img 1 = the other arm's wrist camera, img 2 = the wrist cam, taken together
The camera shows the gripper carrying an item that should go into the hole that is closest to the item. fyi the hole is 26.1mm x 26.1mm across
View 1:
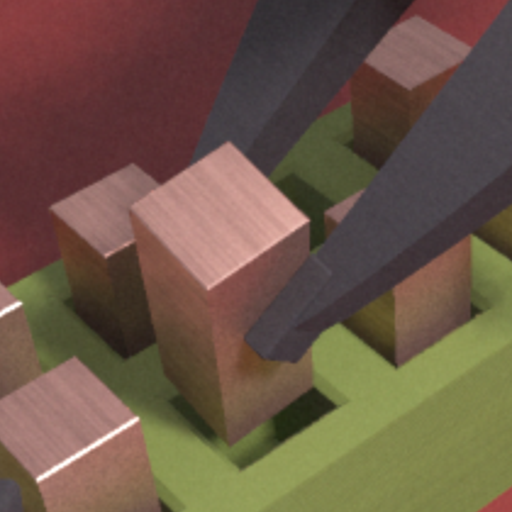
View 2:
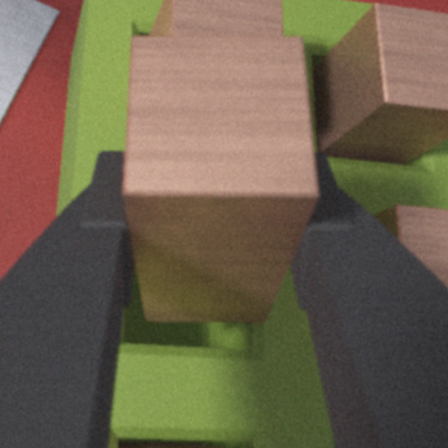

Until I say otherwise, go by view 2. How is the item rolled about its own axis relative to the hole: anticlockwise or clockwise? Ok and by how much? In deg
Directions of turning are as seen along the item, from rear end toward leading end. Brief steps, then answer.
Across its leading end, its midline runs from [147, 263] to [261, 265]
Matched to the hole, that would run from [147, 263] to [261, 265]
So it's rolled about 0°
=> 0 degrees

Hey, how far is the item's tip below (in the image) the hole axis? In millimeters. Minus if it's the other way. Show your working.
Leading end at [204, 264], hole at [192, 277]
Gap along the axis ≈ 5.4 mm
Pushed straight in, it lands at [197, 269]
Its miss has a component of 8.8 px toward the top of the picture
Scale that way ≈ 5.03 px/mm
Offset = 8.8 / 5.03 = 1.7 mm
=> -1.7

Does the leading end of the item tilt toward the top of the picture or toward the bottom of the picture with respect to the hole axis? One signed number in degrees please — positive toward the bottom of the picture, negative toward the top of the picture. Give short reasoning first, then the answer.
Leading end at [204, 264]
50 mm back along its center line: [214, 151]
If it were straight, that would be at [303, 199]
The difference has a component of 46.7 px toward the top of the picture
At about 7.18 px/mm, that's 46.7 / 7.18 = 6.5 mm
Its rear end leans asin(6.5 / 50) = 7° that way, so its leading end points toward the bottom of the picture
=> 7

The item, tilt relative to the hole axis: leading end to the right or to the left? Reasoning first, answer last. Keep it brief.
Leading end at [204, 264]
50 mm back along its center line: [214, 151]
If it were straight, that would be at [303, 199]
The difference has a component of 81.8 px to the left
At about 7.11 px/mm, that's 81.8 / 7.11 = 11.5 mm
Its rear end leans asin(11.5 / 50) = 13° that way, so its leading end points to the right
=> right
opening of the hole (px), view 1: [251, 397]
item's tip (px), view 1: [238, 381]
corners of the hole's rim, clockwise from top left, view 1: [166, 394], [262, 336], [337, 400], [239, 464]
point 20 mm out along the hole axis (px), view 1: [241, 330]
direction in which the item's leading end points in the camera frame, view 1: [-0.01, 0.48, 0.88]
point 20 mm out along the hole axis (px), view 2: [220, 259]
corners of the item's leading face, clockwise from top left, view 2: [149, 210], [259, 211], [264, 323], [146, 321]
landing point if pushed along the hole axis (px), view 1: [241, 398]
